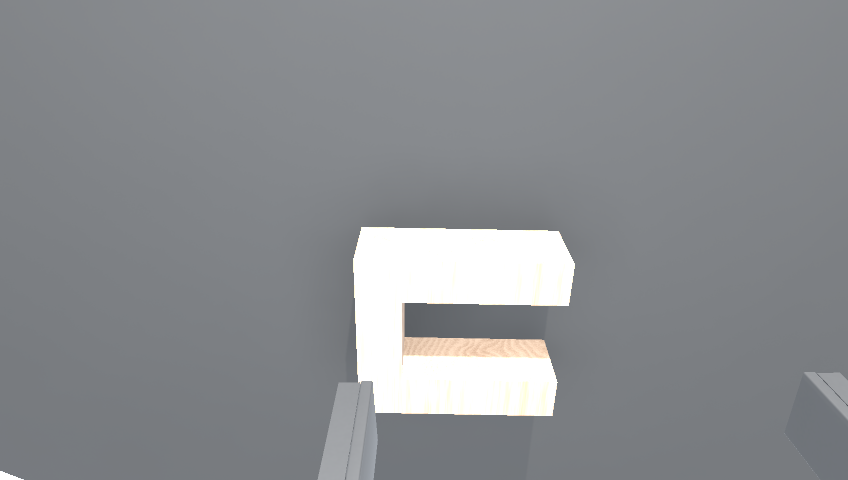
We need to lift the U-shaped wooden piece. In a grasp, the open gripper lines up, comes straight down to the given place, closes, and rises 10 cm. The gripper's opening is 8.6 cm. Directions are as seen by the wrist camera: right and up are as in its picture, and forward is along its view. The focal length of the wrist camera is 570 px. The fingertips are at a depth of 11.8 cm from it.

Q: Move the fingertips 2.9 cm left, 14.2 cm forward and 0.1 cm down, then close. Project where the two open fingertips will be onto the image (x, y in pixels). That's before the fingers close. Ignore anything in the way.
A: [339, 320] and [527, 316]

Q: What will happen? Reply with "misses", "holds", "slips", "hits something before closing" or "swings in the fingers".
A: holds

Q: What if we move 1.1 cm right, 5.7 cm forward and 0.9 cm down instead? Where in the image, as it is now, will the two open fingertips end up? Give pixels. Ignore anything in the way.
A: [426, 385] and [708, 380]

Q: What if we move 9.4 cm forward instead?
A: [396, 335] and [628, 330]

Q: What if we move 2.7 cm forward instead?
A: [384, 379] and [723, 372]

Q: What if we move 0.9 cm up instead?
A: [375, 366] and [792, 357]

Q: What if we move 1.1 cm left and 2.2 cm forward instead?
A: [336, 382] and [688, 375]
